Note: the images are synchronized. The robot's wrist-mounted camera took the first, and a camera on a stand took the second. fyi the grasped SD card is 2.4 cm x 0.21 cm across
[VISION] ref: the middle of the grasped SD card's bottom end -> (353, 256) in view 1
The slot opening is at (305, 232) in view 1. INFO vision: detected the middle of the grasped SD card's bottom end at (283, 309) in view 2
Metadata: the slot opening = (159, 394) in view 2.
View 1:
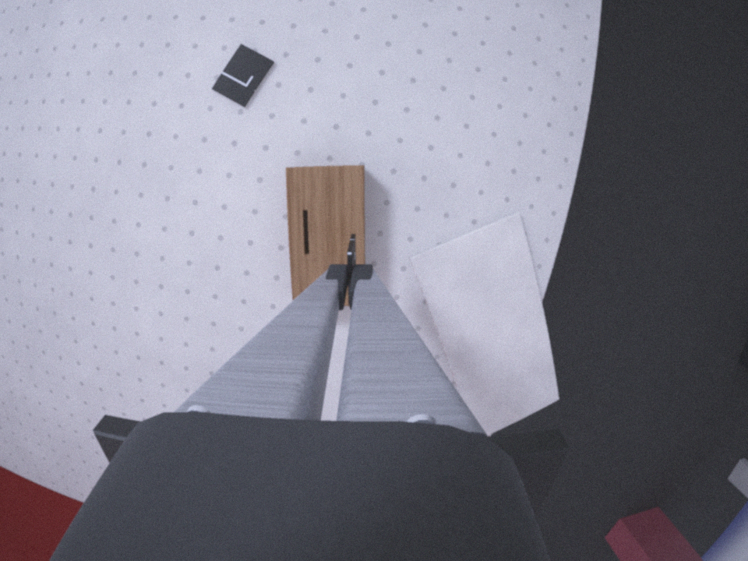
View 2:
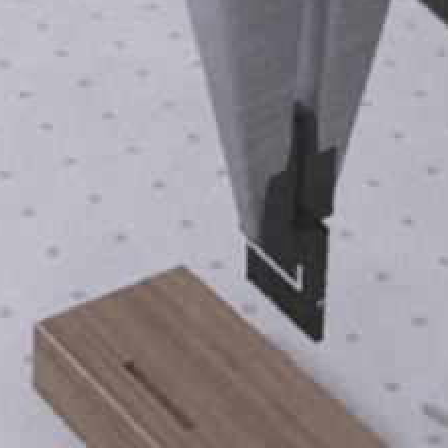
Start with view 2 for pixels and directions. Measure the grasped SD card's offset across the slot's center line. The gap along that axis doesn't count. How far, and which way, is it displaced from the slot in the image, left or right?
25 mm right
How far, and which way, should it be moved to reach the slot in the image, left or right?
25 mm left
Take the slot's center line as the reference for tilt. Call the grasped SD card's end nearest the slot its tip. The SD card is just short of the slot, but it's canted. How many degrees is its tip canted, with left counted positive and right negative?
-3°
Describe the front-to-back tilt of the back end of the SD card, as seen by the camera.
Leaning toward the camera
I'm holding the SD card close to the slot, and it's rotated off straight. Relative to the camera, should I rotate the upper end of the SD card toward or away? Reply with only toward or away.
away
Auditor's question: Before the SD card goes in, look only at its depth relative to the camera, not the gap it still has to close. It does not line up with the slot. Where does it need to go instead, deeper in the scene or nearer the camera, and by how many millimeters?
Nearer the camera, 8 mm
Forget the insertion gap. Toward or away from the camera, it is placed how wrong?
Too far away from the camera
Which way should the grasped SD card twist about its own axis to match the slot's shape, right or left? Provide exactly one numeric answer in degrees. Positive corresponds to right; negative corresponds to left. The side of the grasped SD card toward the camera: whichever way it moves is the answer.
0
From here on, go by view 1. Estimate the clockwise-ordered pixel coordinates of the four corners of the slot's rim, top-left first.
(302, 210), (307, 209), (309, 254), (304, 254)
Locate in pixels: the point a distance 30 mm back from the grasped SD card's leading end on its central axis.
(350, 277)
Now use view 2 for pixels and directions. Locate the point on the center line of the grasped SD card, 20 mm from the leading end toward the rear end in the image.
(286, 240)
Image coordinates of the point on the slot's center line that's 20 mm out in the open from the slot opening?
(163, 320)
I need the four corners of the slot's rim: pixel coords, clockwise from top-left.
(122, 365), (132, 360), (197, 425), (187, 430)
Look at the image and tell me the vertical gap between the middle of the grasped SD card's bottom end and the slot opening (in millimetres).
19 mm
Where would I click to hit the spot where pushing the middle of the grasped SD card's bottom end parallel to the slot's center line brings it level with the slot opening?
(276, 379)
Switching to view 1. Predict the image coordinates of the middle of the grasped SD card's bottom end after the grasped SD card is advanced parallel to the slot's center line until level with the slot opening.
(351, 248)
